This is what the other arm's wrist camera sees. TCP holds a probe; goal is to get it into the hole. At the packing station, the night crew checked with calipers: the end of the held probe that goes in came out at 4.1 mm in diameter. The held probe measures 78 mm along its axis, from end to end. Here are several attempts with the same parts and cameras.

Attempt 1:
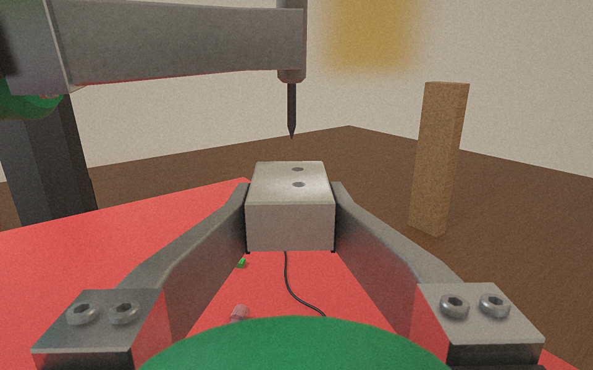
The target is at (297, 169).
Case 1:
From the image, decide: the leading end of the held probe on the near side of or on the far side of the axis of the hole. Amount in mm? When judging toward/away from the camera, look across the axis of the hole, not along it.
16 mm to the far side
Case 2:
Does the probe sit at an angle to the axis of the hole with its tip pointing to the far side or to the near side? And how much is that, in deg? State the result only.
4° to the far side
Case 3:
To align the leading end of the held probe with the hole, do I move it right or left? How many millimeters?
3 mm right
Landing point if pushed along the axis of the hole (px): (291, 158)

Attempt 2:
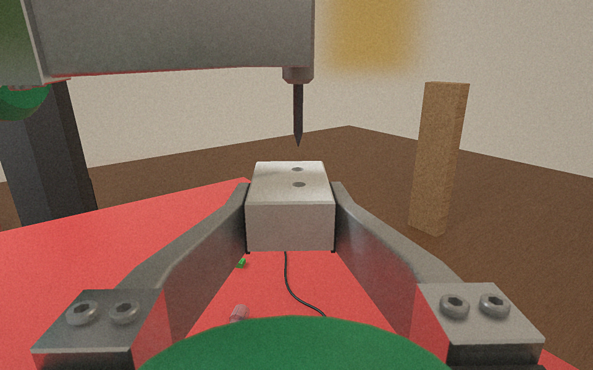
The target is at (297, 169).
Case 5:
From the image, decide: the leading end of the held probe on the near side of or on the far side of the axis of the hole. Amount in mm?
0 mm
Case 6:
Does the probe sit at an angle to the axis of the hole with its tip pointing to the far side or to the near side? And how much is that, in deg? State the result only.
0°
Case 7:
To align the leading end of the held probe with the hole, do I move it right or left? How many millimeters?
0 mm
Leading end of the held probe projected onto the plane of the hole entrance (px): (298, 169)

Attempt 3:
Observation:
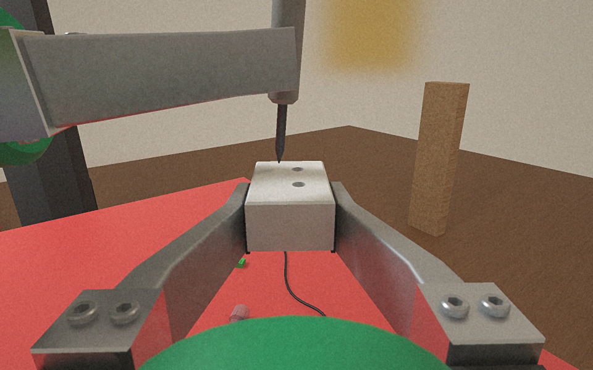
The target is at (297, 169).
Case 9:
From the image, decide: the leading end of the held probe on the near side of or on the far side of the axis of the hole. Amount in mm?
1 mm to the far side
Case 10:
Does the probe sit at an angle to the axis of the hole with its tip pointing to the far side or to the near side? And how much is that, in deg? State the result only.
1° to the near side
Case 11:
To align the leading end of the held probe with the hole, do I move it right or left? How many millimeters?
8 mm right
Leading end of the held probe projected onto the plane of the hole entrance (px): (279, 168)

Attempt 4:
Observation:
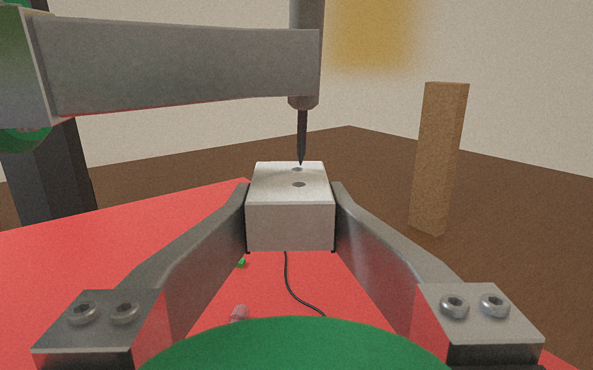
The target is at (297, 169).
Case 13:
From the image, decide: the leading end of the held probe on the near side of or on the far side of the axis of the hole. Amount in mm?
1 mm to the far side
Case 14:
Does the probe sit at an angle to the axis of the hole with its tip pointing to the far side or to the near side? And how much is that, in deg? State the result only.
7° to the far side
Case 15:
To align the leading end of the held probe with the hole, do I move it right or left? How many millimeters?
1 mm left
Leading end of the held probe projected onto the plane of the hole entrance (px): (300, 168)

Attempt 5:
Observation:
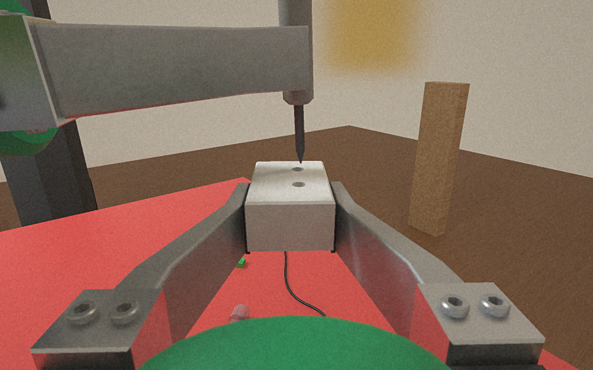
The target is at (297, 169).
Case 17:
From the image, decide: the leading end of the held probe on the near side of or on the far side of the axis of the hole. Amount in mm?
1 mm to the far side
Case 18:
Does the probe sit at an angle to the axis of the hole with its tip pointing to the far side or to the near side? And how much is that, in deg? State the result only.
0°
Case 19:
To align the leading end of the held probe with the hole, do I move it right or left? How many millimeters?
1 mm left
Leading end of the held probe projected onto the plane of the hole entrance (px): (300, 168)

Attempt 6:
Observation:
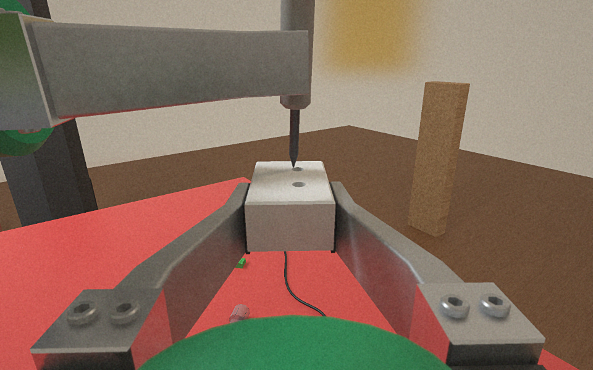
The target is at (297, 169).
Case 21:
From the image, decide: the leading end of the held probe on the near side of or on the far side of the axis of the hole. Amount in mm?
0 mm
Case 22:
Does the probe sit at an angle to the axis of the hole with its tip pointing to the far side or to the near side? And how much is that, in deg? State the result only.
1° to the far side
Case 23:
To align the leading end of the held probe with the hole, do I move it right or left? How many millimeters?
2 mm right
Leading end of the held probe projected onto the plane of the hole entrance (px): (293, 169)

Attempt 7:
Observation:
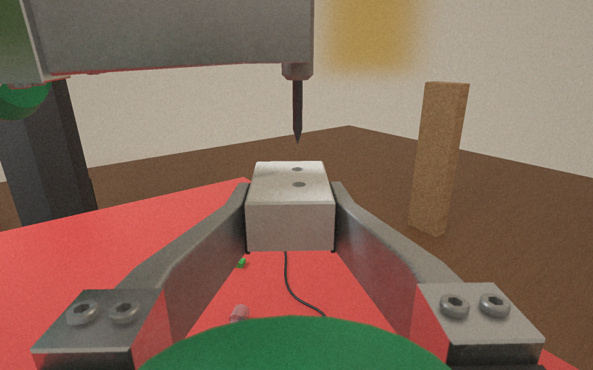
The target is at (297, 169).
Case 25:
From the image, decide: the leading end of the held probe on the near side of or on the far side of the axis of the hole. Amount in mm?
0 mm
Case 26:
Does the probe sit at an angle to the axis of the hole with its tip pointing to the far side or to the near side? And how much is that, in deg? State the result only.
0°
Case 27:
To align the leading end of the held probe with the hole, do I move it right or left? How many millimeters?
0 mm
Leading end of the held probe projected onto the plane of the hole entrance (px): (297, 169)

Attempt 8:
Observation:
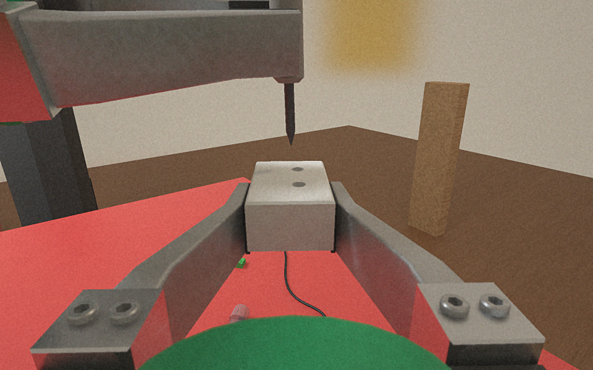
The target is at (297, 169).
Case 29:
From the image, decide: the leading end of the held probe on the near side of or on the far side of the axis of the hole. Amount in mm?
2 mm to the far side
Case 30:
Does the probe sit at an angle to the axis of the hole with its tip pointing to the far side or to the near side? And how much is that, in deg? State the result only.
1° to the near side
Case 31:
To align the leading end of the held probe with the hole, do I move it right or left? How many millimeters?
3 mm right
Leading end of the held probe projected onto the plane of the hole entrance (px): (291, 167)
